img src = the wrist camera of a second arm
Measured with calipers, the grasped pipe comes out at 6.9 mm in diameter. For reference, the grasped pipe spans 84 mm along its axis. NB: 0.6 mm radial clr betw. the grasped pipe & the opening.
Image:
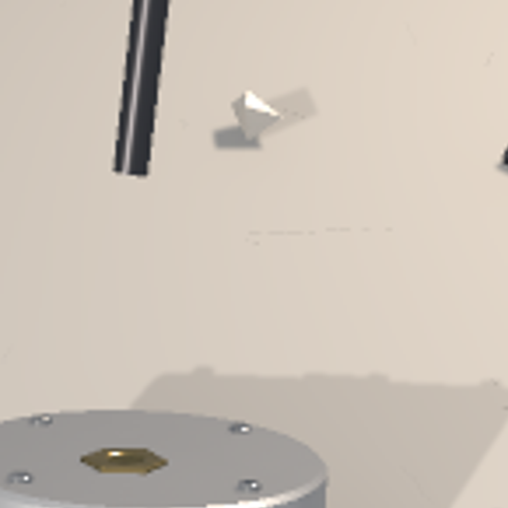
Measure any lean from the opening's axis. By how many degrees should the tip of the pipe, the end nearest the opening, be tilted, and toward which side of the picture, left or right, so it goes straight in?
5° to the right
